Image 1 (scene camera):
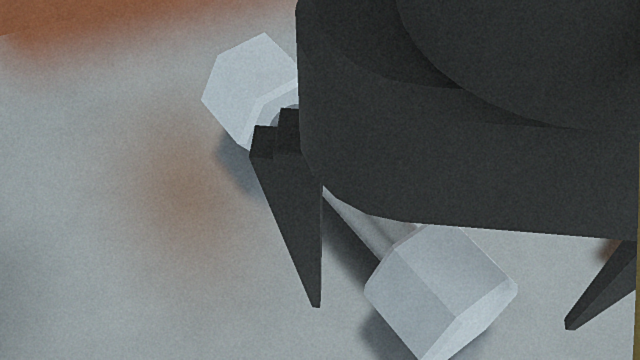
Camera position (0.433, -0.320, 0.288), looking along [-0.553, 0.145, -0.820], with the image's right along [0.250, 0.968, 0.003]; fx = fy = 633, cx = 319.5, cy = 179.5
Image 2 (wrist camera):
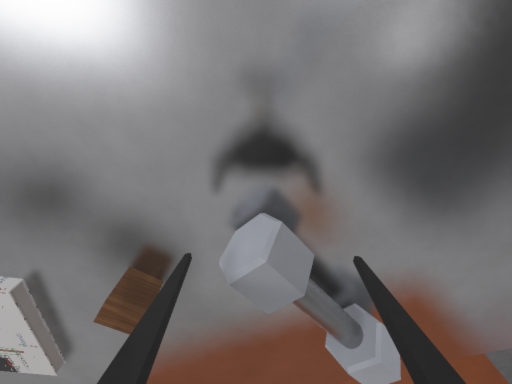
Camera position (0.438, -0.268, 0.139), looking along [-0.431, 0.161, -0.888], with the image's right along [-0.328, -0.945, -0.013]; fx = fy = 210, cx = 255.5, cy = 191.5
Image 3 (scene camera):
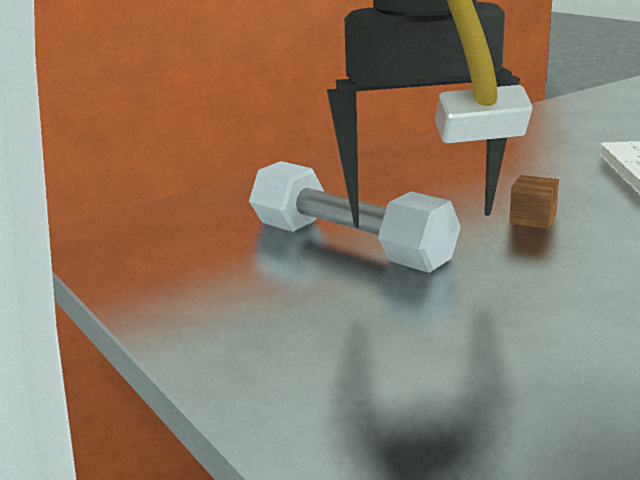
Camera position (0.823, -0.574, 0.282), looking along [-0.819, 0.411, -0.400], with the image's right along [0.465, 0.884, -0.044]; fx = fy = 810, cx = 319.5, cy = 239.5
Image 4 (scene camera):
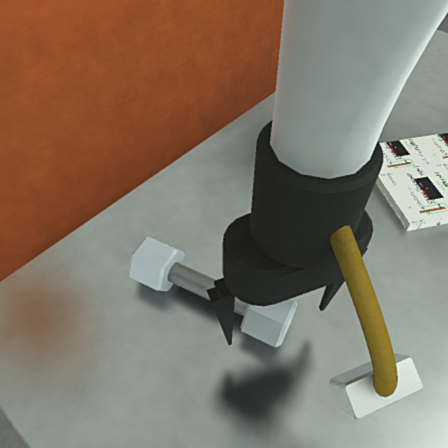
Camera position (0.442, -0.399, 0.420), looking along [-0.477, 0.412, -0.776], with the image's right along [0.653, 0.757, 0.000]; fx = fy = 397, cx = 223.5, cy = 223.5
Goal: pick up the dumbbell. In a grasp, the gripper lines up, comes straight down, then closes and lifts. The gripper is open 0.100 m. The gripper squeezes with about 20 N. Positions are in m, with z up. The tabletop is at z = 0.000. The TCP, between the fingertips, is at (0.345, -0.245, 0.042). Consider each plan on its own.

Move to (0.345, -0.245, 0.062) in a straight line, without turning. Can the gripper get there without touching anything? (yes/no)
yes

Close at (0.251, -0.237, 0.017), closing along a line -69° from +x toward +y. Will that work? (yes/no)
yes

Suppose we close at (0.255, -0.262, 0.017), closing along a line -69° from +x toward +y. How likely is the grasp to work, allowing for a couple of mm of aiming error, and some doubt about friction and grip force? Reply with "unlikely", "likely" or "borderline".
likely

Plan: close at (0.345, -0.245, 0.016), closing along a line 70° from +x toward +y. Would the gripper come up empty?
Yes.

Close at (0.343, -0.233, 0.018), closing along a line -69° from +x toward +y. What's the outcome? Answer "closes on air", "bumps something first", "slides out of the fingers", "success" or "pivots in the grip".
pivots in the grip

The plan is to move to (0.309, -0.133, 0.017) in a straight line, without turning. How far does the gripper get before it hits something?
About 0.030 m

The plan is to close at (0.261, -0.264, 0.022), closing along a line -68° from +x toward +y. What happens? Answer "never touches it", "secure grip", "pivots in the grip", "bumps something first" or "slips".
secure grip

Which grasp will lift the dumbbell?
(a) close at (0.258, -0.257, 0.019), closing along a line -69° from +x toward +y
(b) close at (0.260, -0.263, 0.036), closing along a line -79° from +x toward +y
(a)

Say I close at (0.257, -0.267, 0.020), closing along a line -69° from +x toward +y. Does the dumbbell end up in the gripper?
Yes.
